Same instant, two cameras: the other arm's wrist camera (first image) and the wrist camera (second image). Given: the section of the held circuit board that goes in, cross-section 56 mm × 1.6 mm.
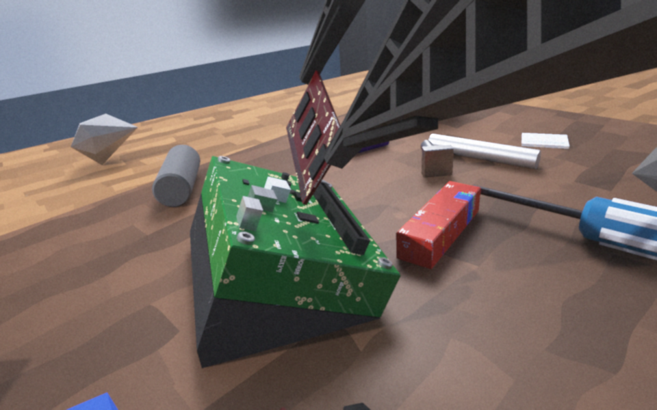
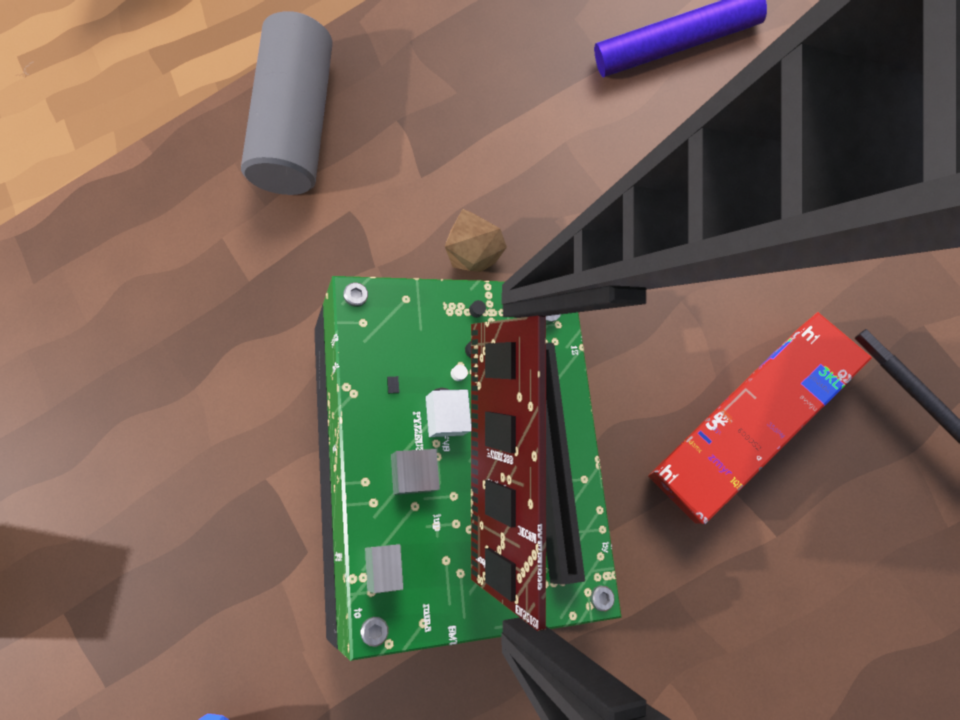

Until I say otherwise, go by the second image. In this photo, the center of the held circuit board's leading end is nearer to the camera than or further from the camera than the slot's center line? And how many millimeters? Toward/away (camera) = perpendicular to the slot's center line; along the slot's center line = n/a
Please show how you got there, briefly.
The second image: leading end at [474, 451], slot at [558, 457]
The first image: leading end at [294, 162], slot at [339, 206]
Let g be the gap along the axis, d the offset away from the second image's camera, and s the offset downward in the second image
s ≈ -8.0 mm
In the second image it looks -17.1 mm out along the axis: 0.45 g + 0.89 d + 0.05 s = -17.1
In the first image it looks 10.2 mm out along the axis: 0.95 g + 0.21 d - 0.23 s = 10.2
Solving: g = 14.6 mm, d = -26.1 mm
Answer: 26.1 mm nearer

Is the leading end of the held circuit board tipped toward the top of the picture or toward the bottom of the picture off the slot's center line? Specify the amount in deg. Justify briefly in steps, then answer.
Leading end at [474, 451]
30 mm back along its center line: [539, 472]
If it were straight, that would be at [526, 427]
The difference has a component of 46.4 px toward the bottom of the picture
At about 5.64 px/mm, that's 46.4 / 5.64 = 8.2 mm
Its rear end leans asin(8.2 / 30) = 16° that way, so its leading end points toward the top of the picture
Answer: 16° up

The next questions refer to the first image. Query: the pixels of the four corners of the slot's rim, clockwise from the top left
[320, 182], [324, 183], [365, 237], [359, 236]

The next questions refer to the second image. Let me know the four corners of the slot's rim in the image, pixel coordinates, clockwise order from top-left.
[539, 349], [548, 349], [577, 574], [568, 575]

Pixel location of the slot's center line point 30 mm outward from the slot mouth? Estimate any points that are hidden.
[618, 438]

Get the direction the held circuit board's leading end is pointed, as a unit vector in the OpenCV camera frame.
[-0.40, 0.00, 0.92]

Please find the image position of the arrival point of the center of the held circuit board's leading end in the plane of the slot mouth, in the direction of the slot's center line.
[454, 460]

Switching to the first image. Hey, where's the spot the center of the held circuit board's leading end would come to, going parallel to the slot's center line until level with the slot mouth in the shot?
[284, 193]

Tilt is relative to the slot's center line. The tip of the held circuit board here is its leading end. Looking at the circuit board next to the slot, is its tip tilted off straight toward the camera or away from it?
Its tip is tilted off away from the camera.

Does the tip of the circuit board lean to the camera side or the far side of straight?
It leans to the far side, by 13°.
